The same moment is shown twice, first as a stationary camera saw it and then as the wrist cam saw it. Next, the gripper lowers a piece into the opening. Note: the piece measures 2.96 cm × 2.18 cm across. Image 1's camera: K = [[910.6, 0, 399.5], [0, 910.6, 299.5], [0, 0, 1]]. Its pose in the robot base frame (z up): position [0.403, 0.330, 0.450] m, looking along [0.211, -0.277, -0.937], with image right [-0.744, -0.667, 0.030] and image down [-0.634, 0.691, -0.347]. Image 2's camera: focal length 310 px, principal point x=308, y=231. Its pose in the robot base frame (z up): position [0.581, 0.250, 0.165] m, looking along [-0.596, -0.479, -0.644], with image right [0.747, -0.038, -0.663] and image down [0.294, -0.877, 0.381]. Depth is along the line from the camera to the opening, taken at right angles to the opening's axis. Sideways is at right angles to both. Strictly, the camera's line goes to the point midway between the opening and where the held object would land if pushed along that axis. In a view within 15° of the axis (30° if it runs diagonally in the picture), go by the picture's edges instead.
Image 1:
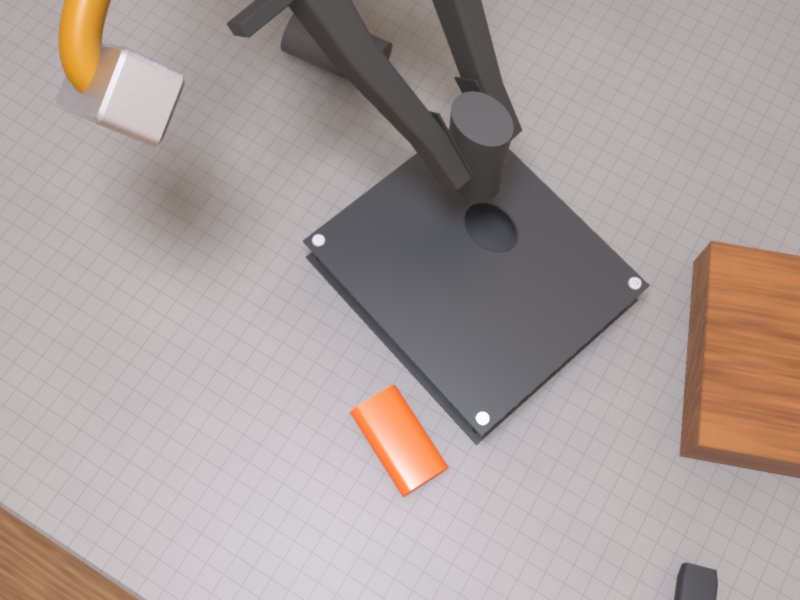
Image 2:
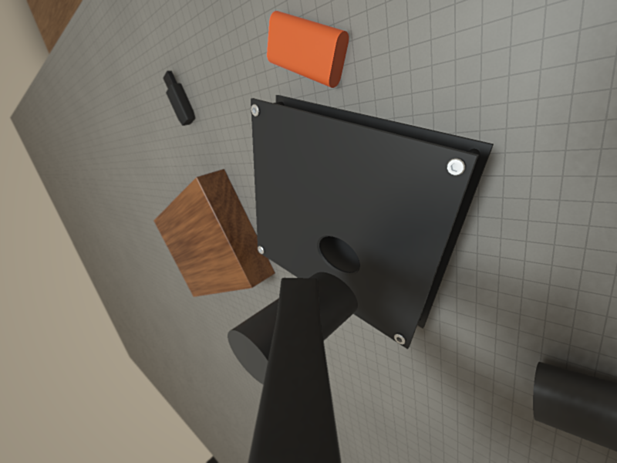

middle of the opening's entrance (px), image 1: x=490, y=225
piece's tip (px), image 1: x=472, y=176
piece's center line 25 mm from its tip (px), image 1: x=476, y=151
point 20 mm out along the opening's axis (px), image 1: x=496, y=208
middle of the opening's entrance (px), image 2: x=337, y=255
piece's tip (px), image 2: x=333, y=293
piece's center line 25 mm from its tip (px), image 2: x=300, y=319
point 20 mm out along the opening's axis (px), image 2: x=315, y=270
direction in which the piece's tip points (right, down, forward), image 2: [0.66, -0.34, 0.67]
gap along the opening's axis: 27 mm
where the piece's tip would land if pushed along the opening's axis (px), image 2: x=362, y=269
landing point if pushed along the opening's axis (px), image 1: x=467, y=201

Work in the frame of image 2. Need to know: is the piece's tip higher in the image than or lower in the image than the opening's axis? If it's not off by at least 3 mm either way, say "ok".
lower

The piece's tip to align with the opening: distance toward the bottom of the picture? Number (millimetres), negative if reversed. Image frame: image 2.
-15

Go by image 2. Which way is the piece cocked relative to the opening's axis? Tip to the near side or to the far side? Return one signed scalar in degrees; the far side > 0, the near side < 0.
2

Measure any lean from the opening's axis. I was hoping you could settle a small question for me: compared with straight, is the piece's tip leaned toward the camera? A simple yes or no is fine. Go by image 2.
No

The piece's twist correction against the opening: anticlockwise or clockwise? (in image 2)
The twist correction is clockwise.

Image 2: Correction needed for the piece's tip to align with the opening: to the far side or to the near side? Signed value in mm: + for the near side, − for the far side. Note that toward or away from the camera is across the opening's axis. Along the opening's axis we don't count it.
-9

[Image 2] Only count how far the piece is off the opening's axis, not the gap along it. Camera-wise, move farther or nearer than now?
Farther
